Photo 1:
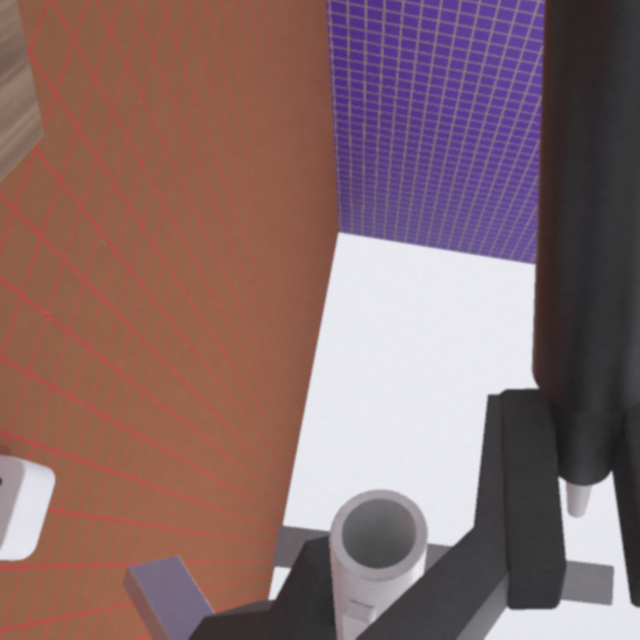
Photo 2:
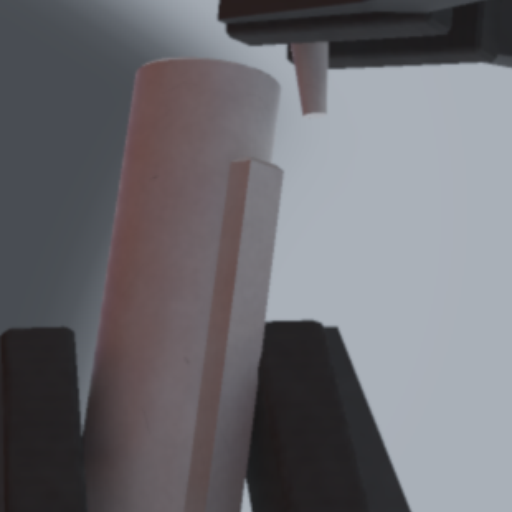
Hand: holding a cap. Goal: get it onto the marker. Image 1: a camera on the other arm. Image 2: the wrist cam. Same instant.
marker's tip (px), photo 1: (576, 509)
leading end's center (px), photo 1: (379, 532)
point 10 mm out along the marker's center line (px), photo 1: (572, 548)
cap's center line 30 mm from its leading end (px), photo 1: (376, 610)
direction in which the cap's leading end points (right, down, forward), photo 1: [0.11, -0.67, -0.73]
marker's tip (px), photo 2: (314, 115)
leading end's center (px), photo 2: (208, 79)
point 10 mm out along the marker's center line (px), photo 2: (320, 199)
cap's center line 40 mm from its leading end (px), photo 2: (150, 496)
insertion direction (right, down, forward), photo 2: [-0.03, -0.99, 0.15]
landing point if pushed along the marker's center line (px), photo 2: (207, 65)
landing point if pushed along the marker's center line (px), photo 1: (378, 526)

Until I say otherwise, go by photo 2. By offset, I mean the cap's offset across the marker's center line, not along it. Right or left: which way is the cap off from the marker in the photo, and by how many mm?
Left, 10.8 mm

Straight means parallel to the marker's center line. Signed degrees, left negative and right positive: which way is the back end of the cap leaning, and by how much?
-10°

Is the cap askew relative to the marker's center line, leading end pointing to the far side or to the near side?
far side

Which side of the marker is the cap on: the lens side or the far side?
the lens side

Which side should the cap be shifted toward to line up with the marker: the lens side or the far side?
the far side

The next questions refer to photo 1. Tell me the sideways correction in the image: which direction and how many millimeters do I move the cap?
Right, 28.3 mm
